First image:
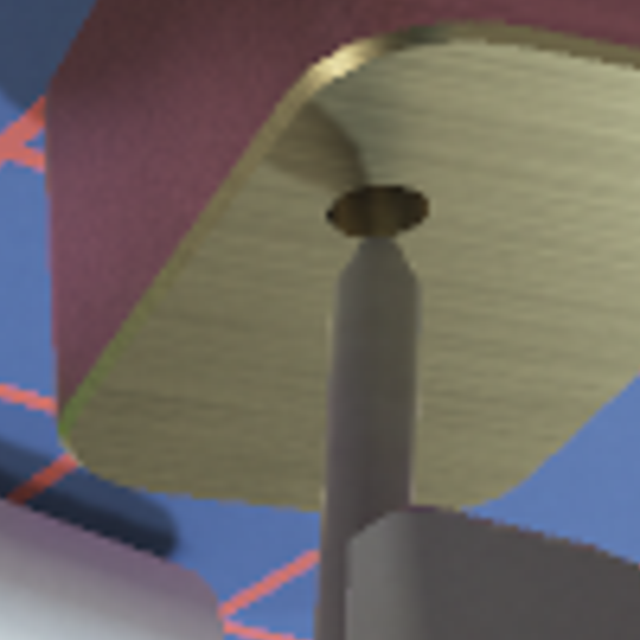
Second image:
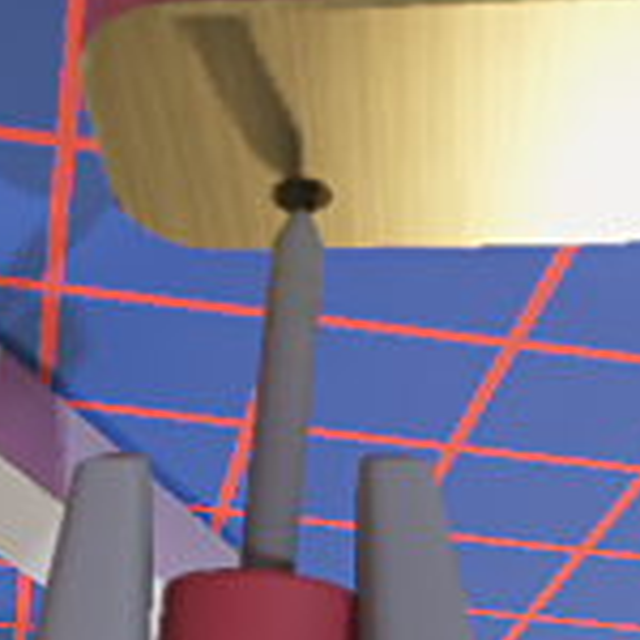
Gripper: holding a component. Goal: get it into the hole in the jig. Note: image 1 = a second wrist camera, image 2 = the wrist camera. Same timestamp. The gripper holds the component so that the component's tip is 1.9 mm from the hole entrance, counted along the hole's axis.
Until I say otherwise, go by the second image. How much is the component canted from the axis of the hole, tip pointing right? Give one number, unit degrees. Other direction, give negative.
3

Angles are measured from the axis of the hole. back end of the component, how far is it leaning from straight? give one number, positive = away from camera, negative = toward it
+9°

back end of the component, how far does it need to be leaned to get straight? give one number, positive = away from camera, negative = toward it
-9°
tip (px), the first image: (379, 247)
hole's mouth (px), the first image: (378, 212)
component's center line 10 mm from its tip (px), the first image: (371, 426)
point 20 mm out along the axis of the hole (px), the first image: (412, 603)
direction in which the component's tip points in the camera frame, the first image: [0.04, -0.89, 0.45]
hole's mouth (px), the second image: (300, 195)
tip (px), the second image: (300, 216)
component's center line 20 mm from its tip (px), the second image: (276, 468)
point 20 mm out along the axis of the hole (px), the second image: (291, 428)
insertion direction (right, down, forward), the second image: [0.05, -0.92, 0.39]
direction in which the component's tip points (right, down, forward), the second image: [0.10, -0.97, 0.24]
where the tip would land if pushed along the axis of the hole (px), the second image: (301, 196)
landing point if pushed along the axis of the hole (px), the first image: (376, 212)

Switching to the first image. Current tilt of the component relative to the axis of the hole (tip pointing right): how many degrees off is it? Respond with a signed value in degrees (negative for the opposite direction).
6

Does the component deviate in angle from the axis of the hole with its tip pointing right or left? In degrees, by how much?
right, 6 deg

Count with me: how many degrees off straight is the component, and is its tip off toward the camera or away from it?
7 degrees, away from the camera.

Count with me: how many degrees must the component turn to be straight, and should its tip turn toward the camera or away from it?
7 degrees, toward the camera.
